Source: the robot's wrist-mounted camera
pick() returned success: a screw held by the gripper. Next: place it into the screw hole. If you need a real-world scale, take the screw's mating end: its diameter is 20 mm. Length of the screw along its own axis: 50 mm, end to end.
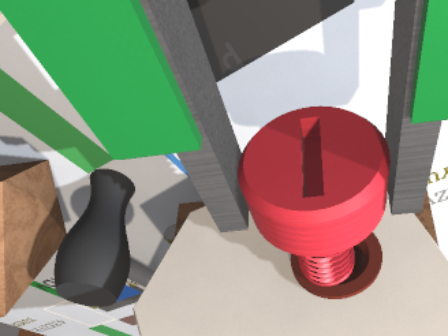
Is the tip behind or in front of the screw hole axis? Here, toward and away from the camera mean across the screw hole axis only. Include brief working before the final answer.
Tip at [327, 263], screw hole at [335, 255]
Gap along the axis ≈ 0.3 mm
Pushed straight in, it lands at [327, 264]
Its miss has a component of 7.5 px toward the viewer
Scale that way ≈ 2.33 px/mm
Offset = 7.5 / 2.33 = 3.2 mm
So: in front
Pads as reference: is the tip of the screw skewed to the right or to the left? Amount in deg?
0 degrees
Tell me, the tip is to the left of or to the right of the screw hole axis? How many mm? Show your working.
Tip at [327, 263], screw hole at [335, 255]
Gap along the axis ≈ 0.3 mm
Pushed straight in, it lands at [327, 264]
Its miss has a component of 9.1 px to the left
Scale that way ≈ 2.74 px/mm
Offset = 9.1 / 2.74 = 3.3 mm
So: left, 3.3 mm
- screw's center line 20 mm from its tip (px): [322, 229]
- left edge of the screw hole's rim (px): [308, 258]
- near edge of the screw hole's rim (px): [338, 279]
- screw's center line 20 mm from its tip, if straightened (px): [323, 229]
